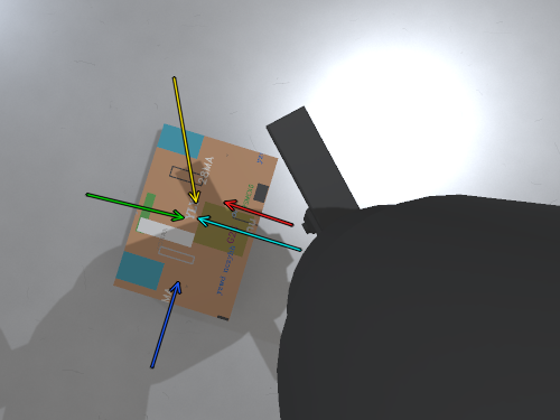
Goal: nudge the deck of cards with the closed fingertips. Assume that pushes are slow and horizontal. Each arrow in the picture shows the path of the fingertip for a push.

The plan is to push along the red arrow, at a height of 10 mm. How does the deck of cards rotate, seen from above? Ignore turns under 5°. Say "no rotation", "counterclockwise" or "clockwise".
counterclockwise
